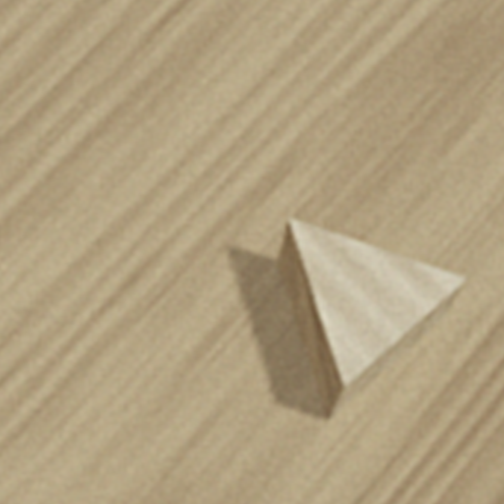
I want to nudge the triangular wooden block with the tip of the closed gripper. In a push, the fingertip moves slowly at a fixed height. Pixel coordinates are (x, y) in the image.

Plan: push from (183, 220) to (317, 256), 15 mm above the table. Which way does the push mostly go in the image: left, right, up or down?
right

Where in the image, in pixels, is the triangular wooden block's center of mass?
(357, 313)

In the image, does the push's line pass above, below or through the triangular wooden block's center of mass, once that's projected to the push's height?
Above it

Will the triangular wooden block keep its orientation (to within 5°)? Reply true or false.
false
